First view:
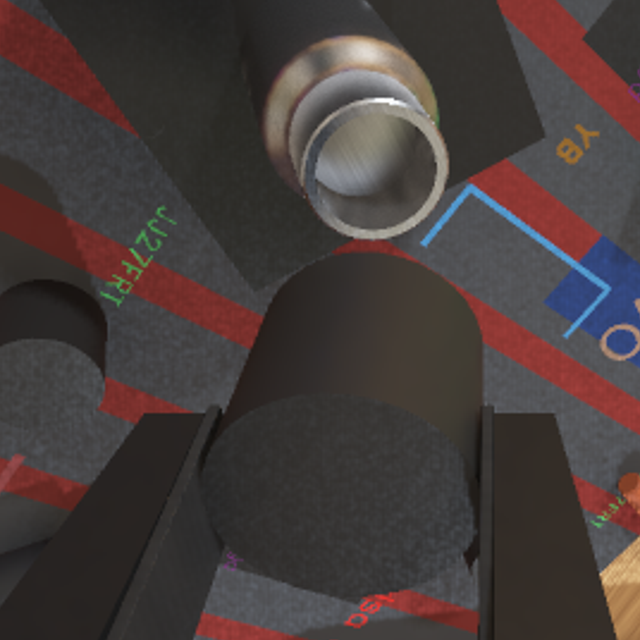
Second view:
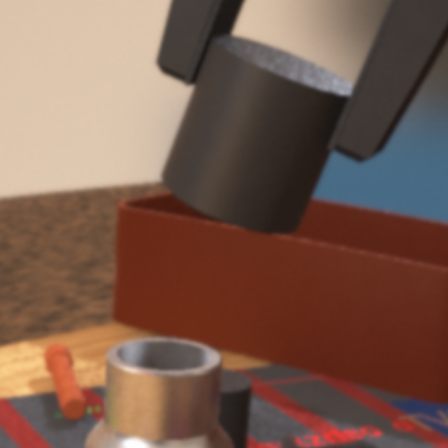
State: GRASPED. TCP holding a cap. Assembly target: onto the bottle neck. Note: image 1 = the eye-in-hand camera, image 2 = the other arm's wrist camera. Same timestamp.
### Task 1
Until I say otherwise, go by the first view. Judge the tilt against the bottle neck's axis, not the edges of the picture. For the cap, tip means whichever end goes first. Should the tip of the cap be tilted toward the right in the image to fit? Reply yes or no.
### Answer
no

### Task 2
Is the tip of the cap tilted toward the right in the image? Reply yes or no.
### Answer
yes

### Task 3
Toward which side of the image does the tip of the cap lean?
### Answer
Right

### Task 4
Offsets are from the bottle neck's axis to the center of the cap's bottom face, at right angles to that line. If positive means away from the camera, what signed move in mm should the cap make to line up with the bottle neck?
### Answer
-6.7 mm

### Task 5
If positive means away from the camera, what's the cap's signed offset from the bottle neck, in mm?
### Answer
+6.7 mm

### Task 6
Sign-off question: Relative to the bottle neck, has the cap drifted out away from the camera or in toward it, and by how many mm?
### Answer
Out away from the camera, 6.7 mm

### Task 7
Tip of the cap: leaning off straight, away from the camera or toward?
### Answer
Away

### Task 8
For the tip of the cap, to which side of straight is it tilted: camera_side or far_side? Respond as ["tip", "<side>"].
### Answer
["tip", "far_side"]

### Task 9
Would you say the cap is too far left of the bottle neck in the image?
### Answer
Yes

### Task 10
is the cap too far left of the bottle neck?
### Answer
yes
